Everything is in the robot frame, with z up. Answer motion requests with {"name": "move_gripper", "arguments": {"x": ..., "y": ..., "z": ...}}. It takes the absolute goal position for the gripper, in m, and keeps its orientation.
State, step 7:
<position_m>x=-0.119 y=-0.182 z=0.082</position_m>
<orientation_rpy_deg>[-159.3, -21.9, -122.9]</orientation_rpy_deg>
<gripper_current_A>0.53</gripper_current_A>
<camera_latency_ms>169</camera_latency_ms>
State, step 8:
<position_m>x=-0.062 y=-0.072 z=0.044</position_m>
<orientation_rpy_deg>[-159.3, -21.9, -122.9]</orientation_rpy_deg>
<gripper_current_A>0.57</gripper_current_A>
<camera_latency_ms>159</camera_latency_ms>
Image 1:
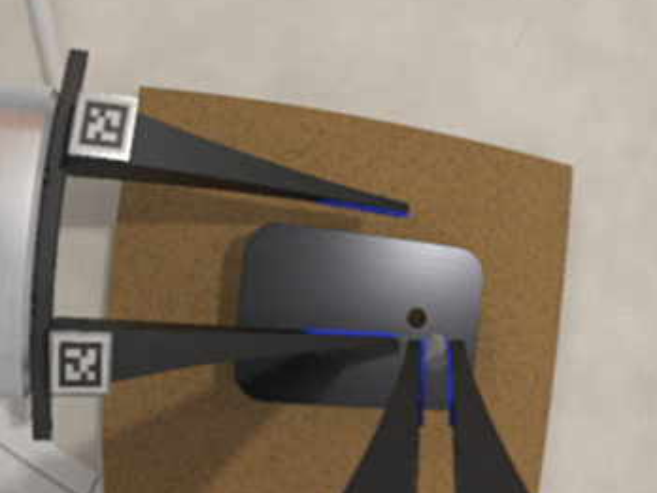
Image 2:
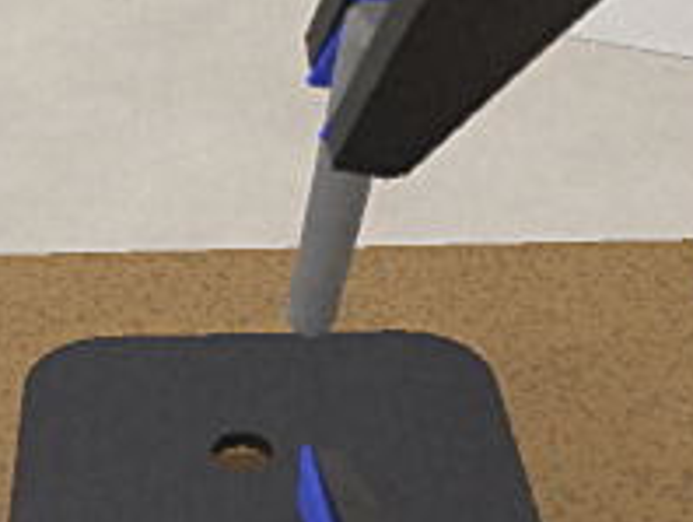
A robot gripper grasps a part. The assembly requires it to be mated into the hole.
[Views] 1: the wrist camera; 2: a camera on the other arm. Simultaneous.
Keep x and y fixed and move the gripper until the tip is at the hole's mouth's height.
{"name": "move_gripper", "arguments": {"x": -0.062, "y": -0.072, "z": 0.023}}

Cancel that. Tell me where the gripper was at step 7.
x=-0.119 y=-0.182 z=0.082
